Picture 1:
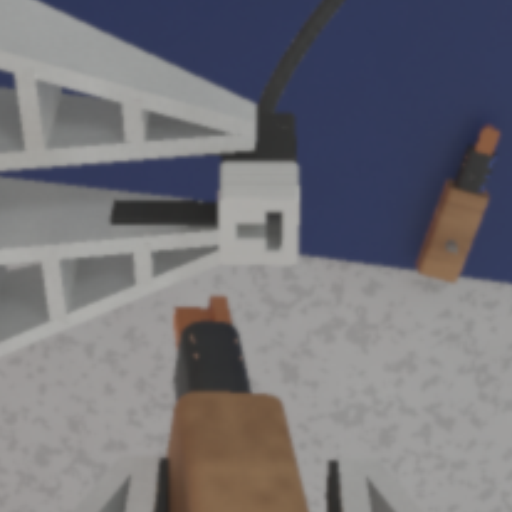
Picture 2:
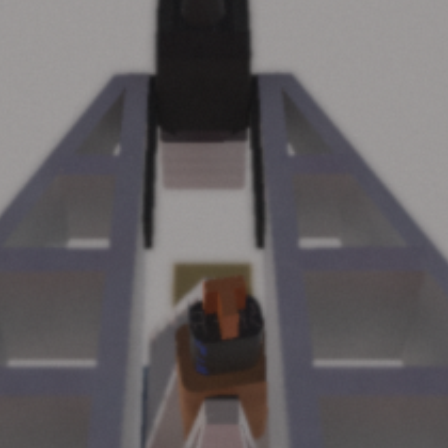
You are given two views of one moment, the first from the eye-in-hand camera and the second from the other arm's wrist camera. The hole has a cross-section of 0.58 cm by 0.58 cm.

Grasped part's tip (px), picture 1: [198, 314]
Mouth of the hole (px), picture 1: [258, 232]
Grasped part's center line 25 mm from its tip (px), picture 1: [226, 473]
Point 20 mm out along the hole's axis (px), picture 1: [258, 330]
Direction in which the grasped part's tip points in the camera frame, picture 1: [-0.12, -0.68, 0.73]
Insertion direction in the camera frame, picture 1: [0.02, -0.68, 0.73]
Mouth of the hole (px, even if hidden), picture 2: [203, 156]
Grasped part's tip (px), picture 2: [227, 296]
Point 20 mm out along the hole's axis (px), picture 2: [204, 248]
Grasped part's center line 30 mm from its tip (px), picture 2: [223, 371]
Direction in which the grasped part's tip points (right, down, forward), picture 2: [-0.01, -0.58, -0.81]
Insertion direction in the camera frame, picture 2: [-0.01, -0.70, -0.72]
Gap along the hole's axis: 20.9 mm
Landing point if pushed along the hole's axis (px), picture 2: [229, 202]
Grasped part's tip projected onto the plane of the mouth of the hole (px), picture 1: [204, 212]

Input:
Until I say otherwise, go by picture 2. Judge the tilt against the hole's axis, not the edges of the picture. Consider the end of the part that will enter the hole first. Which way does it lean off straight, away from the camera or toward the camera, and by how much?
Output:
Toward the camera, 8°

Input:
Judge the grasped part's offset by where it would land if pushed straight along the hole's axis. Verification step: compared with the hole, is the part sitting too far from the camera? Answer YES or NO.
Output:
NO

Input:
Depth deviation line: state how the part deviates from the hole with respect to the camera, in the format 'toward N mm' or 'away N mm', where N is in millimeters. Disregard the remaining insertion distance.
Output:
toward 6.8 mm

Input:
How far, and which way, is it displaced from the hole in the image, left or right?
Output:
3.2 mm right
